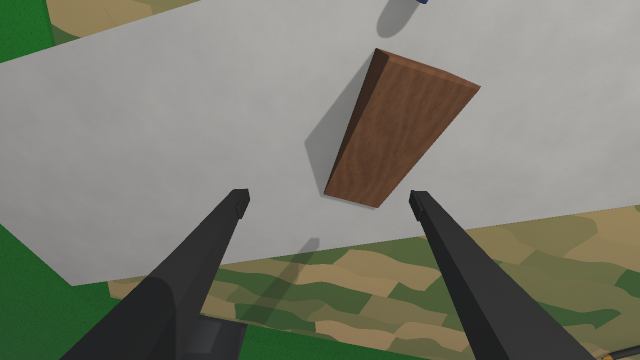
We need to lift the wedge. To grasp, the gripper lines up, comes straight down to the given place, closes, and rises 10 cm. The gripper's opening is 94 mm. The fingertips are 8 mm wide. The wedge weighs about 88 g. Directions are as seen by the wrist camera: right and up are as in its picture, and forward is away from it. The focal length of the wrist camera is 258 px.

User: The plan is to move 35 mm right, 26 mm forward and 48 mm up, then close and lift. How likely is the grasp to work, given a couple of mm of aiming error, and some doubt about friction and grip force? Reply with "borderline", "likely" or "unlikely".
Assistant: likely

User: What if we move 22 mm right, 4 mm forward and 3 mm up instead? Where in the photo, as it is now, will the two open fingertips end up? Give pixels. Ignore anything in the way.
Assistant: (287, 189) and (444, 190)

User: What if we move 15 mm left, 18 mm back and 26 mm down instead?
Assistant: (212, 245) and (393, 248)
